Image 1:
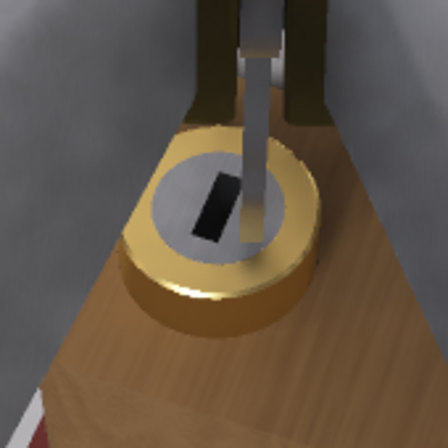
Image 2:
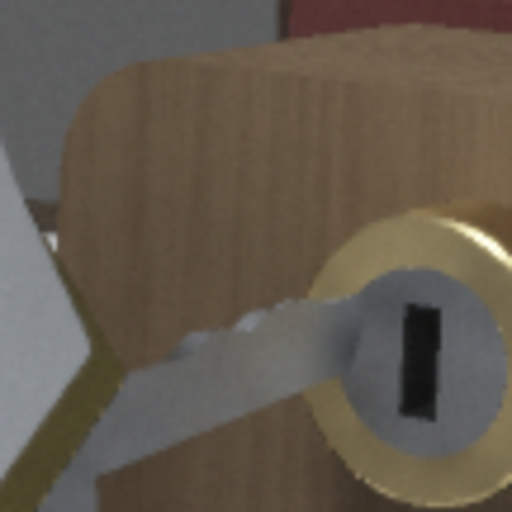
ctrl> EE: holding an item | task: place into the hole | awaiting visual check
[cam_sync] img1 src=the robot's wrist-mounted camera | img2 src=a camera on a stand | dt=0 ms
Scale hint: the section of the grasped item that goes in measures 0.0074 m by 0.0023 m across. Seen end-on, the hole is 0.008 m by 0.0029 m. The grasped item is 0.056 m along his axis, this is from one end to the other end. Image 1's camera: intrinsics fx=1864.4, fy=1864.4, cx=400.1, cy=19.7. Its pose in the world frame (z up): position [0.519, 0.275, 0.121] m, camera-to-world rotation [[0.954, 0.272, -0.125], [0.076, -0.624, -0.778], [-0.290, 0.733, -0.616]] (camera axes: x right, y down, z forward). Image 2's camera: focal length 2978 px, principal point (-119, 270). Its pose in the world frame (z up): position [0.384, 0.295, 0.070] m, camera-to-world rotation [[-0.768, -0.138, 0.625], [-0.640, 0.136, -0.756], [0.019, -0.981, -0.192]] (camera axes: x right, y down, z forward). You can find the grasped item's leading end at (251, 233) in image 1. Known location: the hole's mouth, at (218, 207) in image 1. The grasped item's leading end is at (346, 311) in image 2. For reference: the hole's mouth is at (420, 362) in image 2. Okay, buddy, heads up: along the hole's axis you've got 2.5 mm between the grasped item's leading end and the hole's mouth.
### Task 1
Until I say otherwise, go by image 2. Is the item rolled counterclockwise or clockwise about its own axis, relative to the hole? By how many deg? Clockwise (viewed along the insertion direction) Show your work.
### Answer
Across its tip, its midline runs from (342, 296) to (350, 326)
Matched to the hole, that would run from (346, 295) to (345, 326)
So it's rolled about 18° counterclockwise
=> Counterclockwise, 18°

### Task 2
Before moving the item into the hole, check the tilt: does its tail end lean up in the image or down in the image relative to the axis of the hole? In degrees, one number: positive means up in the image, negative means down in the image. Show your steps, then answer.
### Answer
Tip at (346, 311)
20 mm back along its center line: (185, 374)
If it were straight, that would be at (183, 356)
The difference has a component of 17.1 px down in the image
At about 15.59 px/mm, that's 17.1 / 15.59 = 1.1 mm
Its tail end leans asin(1.1 / 20) = 3° that way, so its tip points up in the image
=> -3

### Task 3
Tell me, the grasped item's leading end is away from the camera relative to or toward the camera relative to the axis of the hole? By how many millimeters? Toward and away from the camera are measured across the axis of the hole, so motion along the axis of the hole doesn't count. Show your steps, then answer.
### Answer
Image 2: tip at (346, 311), hole at (420, 362)
Image 1: tip at (251, 233), hole at (218, 207)
Let g be the gap along the axis, d the offset away from image 2's camera, and s the offset downward in image 2
s ≈ -4.8 mm
In image 2 it looks 3.7 mm out along the axis: 0.52 g + 0.85 d + 0.02 s = 3.7
In image 1 it looks 3.2 mm across the axis (right is positive): 1.0 d - 0.05 s = 3.2
Solving: g = 2.5 mm, d = 3.0 mm
=> Away, 3.0 mm
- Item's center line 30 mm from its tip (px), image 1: (259, 30)
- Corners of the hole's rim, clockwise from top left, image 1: (218, 171), (245, 179), (218, 243), (190, 235)
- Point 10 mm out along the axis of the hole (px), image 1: (218, 150)
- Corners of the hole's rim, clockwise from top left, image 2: (405, 302), (442, 308), (436, 422), (399, 415)
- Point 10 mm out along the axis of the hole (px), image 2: (345, 386)
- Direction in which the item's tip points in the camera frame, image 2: [0.63, -0.19, 0.75]
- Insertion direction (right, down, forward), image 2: [0.64, -0.14, 0.76]
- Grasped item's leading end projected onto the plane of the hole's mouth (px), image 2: (364, 306)
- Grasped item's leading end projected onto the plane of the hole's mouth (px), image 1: (250, 246)

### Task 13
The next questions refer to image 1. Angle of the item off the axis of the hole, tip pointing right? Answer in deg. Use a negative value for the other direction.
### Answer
-1
